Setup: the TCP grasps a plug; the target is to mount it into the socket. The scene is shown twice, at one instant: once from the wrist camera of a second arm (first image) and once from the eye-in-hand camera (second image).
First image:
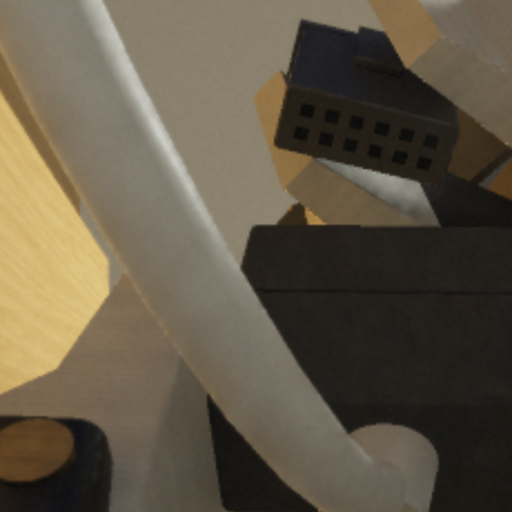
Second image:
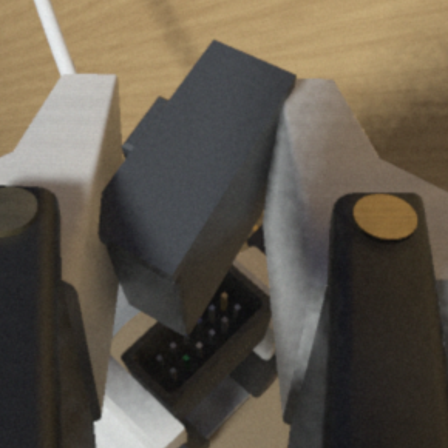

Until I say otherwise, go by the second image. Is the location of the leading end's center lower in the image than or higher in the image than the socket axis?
Higher

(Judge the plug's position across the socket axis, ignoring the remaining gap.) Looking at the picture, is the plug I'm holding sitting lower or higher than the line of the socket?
higher

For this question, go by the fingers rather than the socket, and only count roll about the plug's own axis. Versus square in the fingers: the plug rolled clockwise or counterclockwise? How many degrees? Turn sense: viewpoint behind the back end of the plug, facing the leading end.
29° clockwise

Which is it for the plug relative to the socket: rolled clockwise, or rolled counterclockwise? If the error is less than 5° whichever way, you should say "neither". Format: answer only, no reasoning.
Counterclockwise

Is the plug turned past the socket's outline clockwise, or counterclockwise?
counterclockwise

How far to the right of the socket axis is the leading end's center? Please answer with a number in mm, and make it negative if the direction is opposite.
0.9
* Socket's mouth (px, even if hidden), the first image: (387, 281)
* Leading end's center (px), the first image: (366, 137)
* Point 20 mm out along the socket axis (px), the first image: (388, 183)
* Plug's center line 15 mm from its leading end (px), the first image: (369, 91)
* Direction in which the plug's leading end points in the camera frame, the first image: [0.00, 0.57, -0.82]
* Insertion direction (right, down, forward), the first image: [0.00, 0.56, -0.83]
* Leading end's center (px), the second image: (201, 248)
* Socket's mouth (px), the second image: (198, 330)
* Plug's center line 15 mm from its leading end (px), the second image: (197, 192)
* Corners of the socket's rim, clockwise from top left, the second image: (130, 356), (224, 267), (265, 302), (170, 396)
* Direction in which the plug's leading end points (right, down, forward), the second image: [0.01, 0.56, 0.83]
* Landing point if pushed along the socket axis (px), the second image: (204, 312)
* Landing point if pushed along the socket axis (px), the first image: (357, 267)

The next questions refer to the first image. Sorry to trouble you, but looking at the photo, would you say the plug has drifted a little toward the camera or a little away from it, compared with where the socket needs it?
toward

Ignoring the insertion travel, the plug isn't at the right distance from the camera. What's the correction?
Move it farther from the camera.
